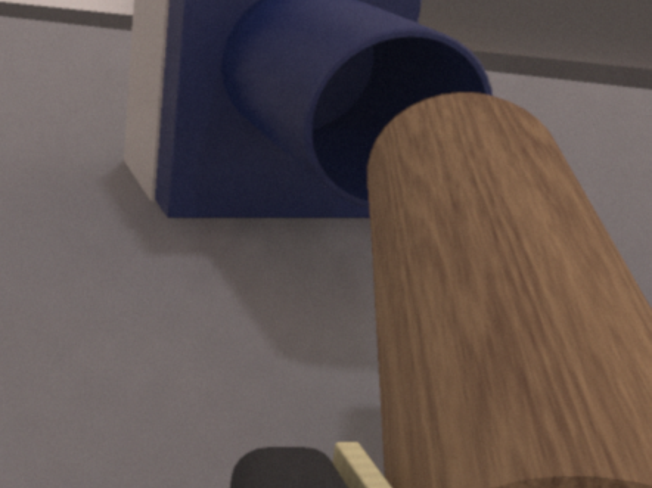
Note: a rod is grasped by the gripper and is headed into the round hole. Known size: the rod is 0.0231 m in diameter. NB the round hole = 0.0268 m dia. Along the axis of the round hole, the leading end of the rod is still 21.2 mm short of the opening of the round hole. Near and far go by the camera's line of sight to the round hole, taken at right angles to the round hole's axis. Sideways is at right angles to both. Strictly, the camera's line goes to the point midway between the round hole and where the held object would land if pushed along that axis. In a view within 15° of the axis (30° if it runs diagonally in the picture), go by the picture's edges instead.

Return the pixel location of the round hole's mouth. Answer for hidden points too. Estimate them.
(399, 121)

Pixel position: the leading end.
(462, 175)

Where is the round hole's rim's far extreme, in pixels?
(467, 163)

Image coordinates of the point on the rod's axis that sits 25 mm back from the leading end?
(484, 251)

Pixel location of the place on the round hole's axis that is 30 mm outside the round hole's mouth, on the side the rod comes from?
(512, 189)

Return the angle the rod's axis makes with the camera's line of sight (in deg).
21

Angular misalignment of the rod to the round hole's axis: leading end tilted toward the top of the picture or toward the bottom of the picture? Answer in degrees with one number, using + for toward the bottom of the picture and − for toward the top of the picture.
-13

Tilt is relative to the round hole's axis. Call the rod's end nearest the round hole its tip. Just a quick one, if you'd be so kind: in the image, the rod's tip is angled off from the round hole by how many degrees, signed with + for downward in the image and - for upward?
-13°

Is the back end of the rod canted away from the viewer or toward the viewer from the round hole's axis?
toward

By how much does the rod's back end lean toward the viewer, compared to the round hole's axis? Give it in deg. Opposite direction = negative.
19

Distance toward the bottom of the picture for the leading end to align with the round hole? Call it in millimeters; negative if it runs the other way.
-1.8

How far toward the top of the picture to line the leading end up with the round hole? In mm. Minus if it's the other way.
1.8

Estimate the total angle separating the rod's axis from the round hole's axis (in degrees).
23
